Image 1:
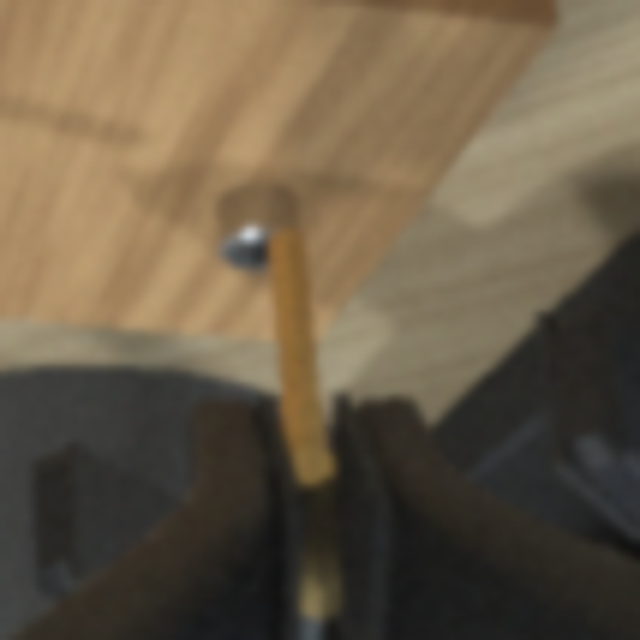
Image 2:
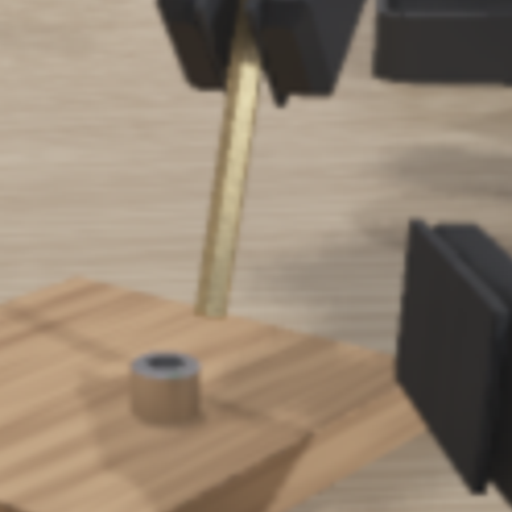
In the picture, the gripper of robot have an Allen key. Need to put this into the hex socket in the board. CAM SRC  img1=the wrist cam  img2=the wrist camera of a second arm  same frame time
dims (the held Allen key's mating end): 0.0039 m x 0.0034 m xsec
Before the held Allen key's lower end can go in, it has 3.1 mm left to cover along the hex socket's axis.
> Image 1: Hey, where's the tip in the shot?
x=286, y=241
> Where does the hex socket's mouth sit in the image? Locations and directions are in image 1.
x=259, y=254
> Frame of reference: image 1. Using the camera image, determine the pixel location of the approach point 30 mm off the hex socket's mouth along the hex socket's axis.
x=275, y=543
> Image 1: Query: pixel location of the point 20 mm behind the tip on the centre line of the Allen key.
x=300, y=396
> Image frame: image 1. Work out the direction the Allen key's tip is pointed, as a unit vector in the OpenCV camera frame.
[0.00, -0.78, 0.63]
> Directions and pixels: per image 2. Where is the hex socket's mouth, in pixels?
x=165, y=362
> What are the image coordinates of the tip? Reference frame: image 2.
x=209, y=318
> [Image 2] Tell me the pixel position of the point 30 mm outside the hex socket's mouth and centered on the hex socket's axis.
x=170, y=97
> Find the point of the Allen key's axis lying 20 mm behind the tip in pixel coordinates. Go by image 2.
x=235, y=146
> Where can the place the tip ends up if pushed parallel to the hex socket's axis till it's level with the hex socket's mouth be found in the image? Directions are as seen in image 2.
x=209, y=343
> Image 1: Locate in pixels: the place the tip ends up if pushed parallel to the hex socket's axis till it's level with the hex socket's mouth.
x=285, y=212
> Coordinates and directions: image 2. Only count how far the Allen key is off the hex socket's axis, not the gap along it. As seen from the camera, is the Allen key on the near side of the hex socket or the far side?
far
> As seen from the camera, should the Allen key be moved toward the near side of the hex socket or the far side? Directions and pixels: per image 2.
near
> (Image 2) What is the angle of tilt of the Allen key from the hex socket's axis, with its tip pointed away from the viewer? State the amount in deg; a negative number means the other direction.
-19
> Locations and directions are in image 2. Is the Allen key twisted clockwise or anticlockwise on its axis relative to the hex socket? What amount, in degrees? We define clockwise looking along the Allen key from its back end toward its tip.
Can't tell exactly from this view: probably between 25° clockwise and 31° anticlockwise. A closer look or another angle would help.
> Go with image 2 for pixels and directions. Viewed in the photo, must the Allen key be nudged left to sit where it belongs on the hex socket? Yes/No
Yes
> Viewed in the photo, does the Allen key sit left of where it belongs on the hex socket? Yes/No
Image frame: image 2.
No
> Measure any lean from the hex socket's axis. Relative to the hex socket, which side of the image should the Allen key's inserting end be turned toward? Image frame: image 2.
Right
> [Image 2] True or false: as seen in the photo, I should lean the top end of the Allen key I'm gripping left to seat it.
True
